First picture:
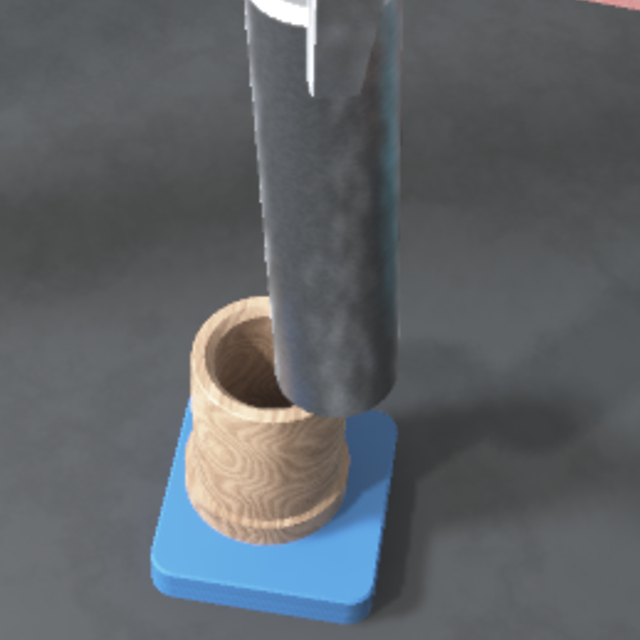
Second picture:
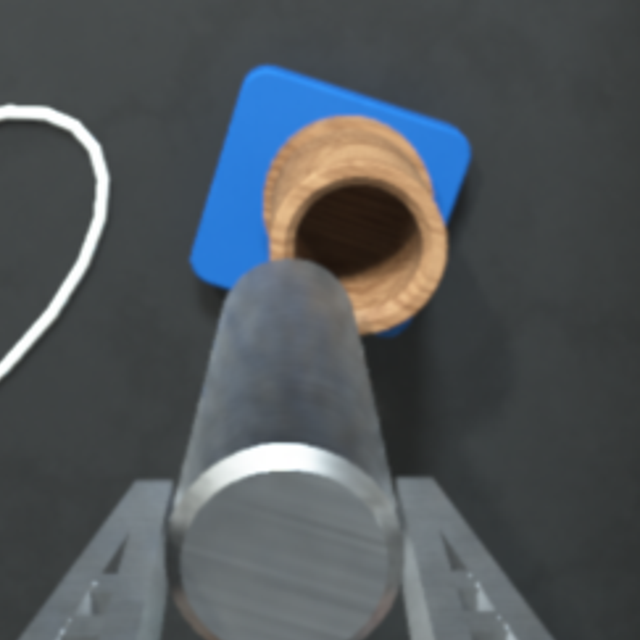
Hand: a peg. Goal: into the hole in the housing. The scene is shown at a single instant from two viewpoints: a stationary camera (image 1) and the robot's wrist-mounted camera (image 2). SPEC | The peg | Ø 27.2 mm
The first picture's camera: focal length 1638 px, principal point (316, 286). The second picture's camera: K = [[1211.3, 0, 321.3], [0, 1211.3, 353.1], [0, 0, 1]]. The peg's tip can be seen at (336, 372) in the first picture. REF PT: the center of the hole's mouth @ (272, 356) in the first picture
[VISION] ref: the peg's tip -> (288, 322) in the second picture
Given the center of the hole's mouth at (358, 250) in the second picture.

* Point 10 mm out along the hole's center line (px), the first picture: (273, 329)
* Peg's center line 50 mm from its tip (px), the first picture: (331, 224)
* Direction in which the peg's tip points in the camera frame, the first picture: [0.03, 0.63, 0.78]
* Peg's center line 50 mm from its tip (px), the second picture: (287, 393)
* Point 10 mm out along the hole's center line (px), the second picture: (361, 263)
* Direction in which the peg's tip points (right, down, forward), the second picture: [-0.02, -0.26, 0.97]
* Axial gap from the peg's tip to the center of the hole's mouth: 11 mm
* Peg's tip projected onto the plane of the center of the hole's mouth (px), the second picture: (288, 305)
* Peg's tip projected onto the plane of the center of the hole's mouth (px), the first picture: (334, 402)
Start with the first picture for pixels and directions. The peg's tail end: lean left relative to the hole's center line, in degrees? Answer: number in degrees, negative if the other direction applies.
5
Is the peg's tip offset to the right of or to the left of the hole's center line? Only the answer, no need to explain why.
Right
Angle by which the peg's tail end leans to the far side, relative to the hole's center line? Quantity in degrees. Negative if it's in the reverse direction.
-1
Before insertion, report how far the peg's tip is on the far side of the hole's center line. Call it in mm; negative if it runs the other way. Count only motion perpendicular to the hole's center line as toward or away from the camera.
-12
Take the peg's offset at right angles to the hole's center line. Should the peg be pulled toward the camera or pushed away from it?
pushed
